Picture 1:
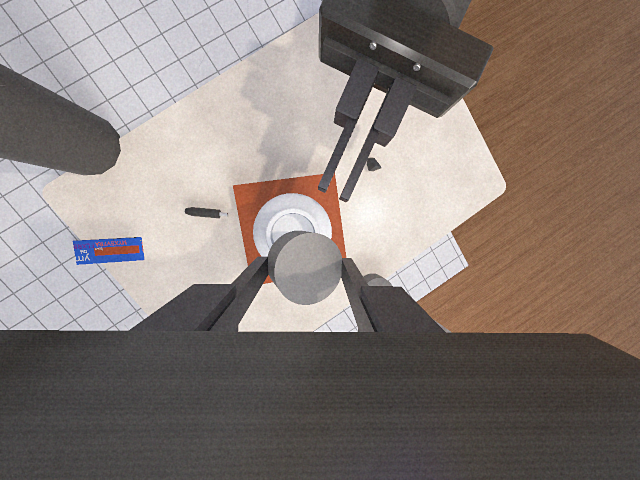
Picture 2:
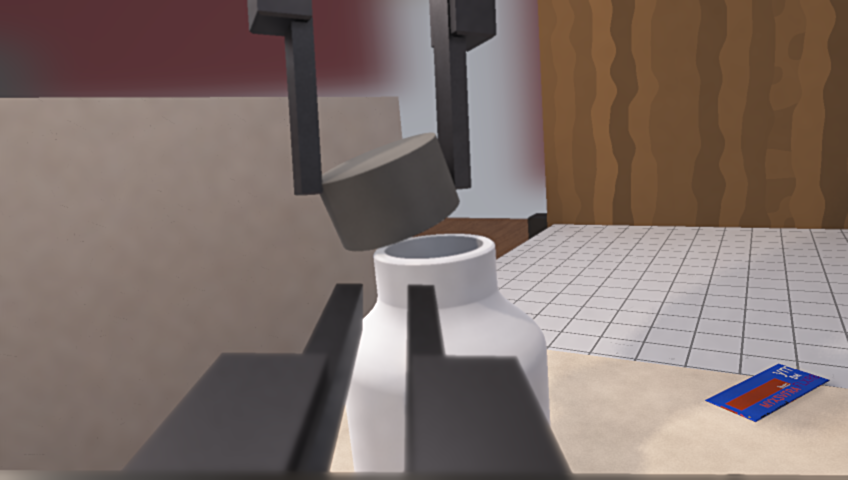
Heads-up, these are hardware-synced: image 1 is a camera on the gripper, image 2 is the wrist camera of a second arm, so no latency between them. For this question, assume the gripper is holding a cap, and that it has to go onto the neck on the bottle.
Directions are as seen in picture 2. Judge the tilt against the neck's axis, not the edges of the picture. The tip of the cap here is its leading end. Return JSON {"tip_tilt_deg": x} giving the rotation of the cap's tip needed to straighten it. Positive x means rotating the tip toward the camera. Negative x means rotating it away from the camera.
{"tip_tilt_deg": 6}
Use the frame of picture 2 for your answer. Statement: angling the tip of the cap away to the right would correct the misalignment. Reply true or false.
false
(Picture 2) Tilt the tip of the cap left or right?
Left
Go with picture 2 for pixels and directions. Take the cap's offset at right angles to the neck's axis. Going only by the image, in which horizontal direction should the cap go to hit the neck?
Rightward
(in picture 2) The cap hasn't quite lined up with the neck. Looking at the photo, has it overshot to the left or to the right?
It has overshot to the left.
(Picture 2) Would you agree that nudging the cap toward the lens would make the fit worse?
No
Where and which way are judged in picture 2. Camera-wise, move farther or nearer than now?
Nearer
